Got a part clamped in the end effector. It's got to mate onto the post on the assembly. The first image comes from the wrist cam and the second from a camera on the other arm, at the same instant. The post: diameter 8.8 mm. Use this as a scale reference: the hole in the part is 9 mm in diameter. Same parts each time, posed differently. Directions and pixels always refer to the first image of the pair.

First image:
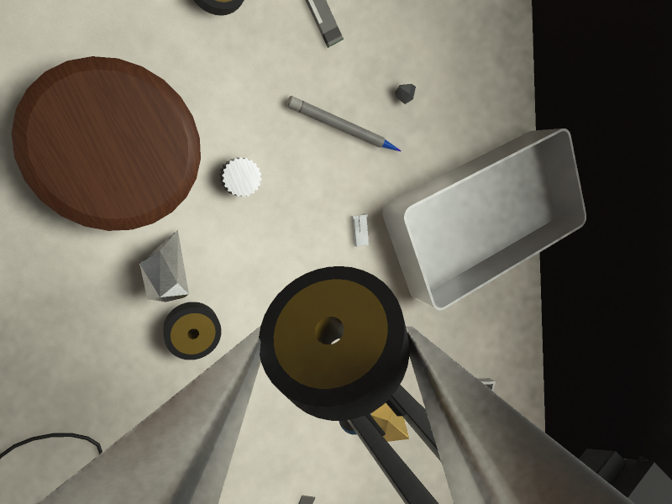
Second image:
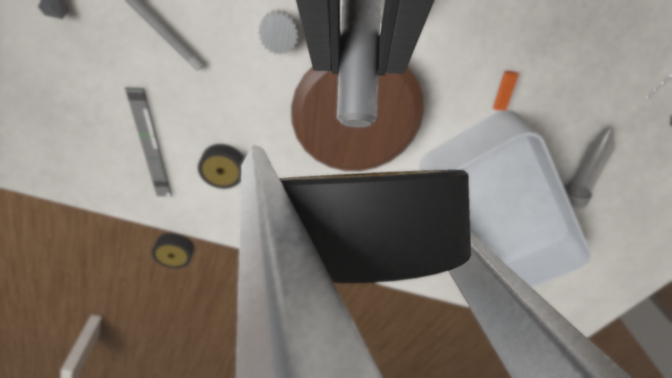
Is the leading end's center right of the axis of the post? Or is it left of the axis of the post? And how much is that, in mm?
1.3 mm left
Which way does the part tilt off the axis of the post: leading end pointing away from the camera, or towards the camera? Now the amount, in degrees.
4° towards
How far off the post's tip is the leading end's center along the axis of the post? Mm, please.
11.1 mm

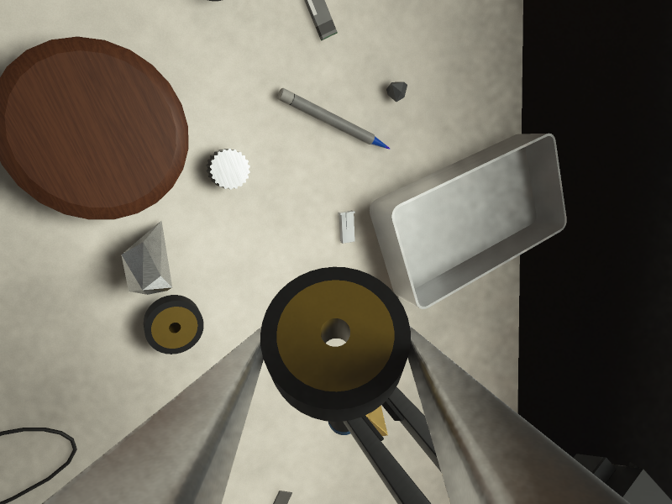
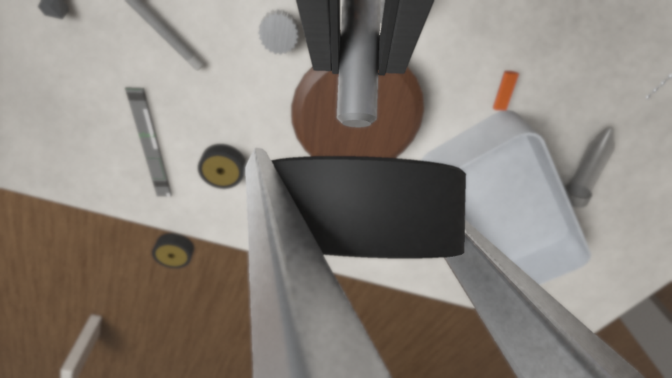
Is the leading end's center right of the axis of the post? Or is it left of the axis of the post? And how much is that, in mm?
4.1 mm left
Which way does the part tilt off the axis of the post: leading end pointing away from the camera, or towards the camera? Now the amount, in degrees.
1° towards
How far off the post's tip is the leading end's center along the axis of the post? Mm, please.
9.5 mm
